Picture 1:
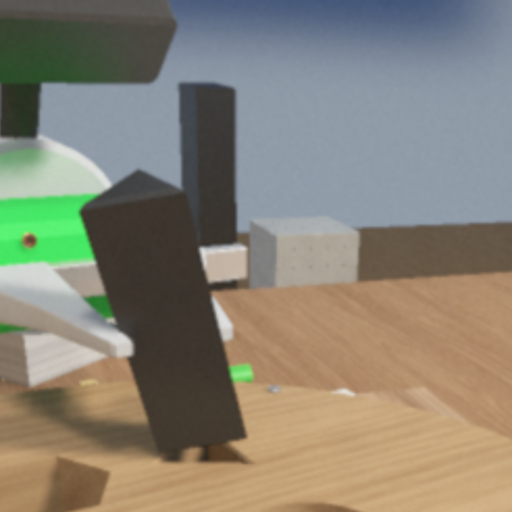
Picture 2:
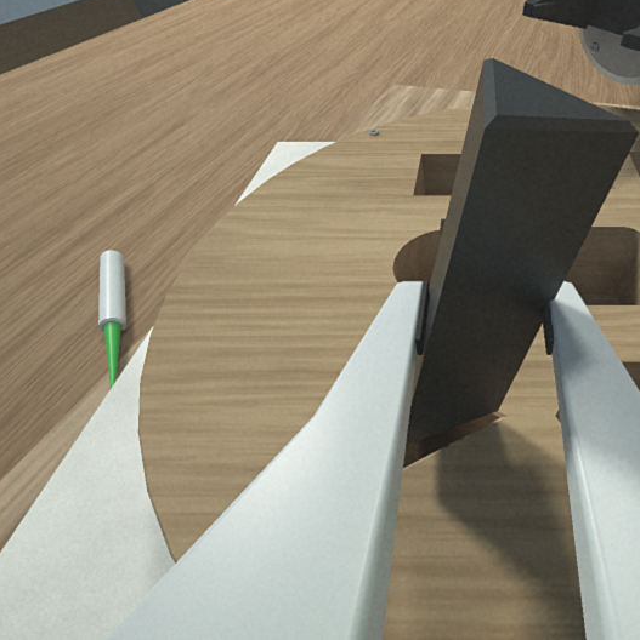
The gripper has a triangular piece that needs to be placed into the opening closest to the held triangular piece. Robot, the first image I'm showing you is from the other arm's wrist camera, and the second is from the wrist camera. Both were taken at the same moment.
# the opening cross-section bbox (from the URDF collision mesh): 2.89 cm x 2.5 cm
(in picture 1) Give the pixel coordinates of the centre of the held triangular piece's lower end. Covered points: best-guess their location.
(204, 434)

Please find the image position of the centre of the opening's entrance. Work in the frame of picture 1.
(205, 450)

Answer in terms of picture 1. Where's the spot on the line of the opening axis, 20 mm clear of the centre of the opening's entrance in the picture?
(203, 391)

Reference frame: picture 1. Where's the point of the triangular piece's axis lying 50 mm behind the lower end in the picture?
(163, 288)

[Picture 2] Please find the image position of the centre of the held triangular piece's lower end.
(437, 404)

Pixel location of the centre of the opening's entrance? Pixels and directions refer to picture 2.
(438, 416)

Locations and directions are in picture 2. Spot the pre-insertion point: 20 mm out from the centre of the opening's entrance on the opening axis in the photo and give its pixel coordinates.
(432, 372)

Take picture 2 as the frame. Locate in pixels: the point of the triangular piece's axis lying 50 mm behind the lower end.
(487, 254)

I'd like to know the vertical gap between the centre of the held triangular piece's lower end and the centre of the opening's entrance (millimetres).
6 mm

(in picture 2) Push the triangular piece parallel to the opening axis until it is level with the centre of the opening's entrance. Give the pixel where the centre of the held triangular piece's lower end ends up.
(438, 416)

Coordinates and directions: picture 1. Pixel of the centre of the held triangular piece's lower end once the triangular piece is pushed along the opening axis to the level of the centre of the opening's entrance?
(205, 450)

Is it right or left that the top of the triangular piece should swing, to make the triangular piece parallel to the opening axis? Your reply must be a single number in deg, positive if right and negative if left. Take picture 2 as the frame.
-15

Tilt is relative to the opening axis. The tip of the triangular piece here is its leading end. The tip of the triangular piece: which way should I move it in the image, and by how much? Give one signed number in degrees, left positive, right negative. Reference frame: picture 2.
-15°

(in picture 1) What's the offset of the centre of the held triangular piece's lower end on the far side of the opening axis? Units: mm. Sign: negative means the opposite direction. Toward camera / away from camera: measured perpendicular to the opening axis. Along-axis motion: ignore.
0
